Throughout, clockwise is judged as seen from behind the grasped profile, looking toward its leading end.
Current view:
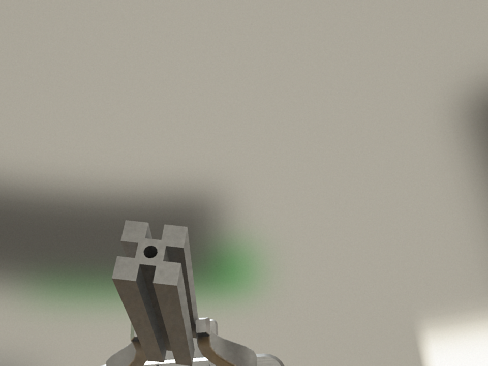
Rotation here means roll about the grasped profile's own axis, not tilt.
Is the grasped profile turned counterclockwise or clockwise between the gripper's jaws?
counterclockwise
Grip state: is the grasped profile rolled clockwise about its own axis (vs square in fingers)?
no
